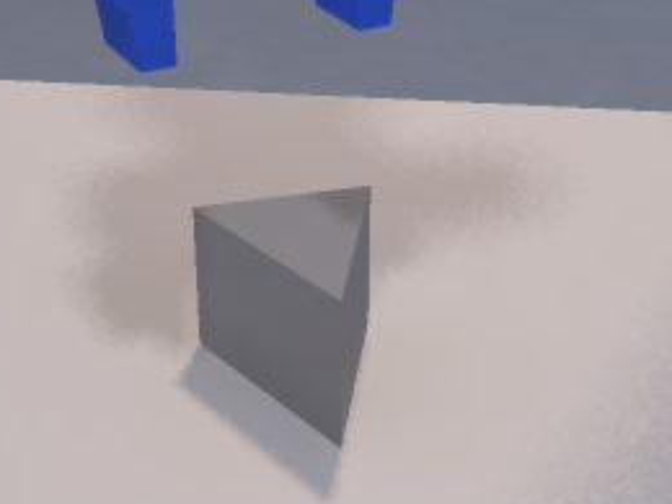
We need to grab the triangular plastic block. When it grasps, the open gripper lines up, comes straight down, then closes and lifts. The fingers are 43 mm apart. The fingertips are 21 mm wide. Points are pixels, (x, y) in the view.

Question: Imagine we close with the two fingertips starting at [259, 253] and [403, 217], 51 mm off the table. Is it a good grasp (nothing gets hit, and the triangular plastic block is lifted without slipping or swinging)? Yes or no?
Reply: No
